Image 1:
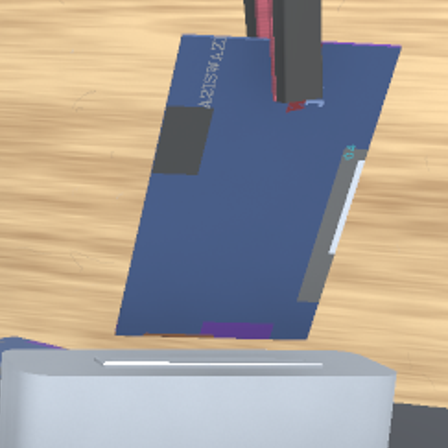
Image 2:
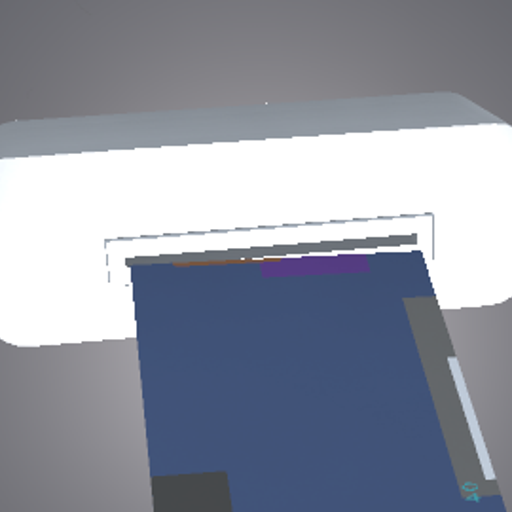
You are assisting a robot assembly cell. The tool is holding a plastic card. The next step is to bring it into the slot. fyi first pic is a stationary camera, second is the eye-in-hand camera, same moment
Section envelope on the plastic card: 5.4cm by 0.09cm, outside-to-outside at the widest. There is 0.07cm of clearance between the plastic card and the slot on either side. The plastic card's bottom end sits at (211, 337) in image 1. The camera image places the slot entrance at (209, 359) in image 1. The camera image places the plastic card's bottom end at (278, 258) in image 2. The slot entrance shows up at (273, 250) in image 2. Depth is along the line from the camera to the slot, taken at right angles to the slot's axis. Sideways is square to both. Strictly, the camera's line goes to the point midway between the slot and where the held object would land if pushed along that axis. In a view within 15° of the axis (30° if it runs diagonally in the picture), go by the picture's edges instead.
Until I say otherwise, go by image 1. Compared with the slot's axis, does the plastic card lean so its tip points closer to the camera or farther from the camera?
Farther

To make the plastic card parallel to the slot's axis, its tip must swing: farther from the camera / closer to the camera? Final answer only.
Closer

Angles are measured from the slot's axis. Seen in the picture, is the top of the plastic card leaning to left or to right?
right

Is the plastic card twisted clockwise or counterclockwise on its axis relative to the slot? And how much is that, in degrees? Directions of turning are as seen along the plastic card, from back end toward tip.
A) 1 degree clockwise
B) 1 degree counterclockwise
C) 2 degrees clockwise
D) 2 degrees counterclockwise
C

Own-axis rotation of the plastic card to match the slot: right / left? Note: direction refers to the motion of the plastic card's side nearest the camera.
Right
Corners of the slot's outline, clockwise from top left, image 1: (111, 358), (302, 359), (305, 360), (113, 360)
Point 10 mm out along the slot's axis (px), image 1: (212, 323)
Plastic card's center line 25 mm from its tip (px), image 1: (232, 259)
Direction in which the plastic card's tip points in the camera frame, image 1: [-0.09, 0.77, 0.63]
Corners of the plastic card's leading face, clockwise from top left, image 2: (137, 264), (414, 249), (413, 253), (137, 267)
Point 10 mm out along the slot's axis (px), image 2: (280, 266)
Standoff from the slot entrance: 6.1 mm
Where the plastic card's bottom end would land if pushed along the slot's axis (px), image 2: (273, 249)
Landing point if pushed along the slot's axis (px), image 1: (209, 359)
